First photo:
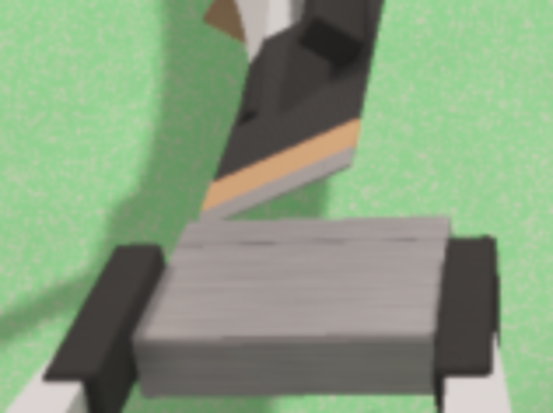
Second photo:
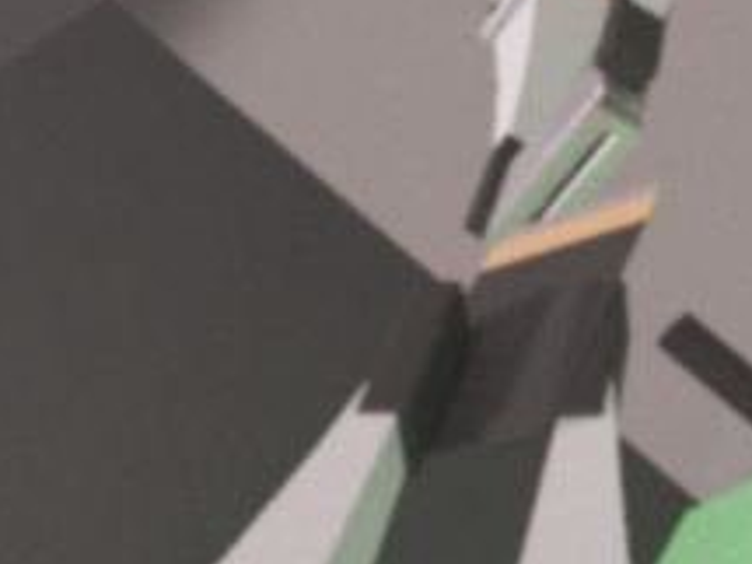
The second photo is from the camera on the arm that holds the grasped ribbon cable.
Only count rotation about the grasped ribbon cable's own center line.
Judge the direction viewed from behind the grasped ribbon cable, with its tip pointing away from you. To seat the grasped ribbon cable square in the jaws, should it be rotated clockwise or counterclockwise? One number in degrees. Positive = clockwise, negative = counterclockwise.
24
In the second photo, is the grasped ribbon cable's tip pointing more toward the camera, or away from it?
Away
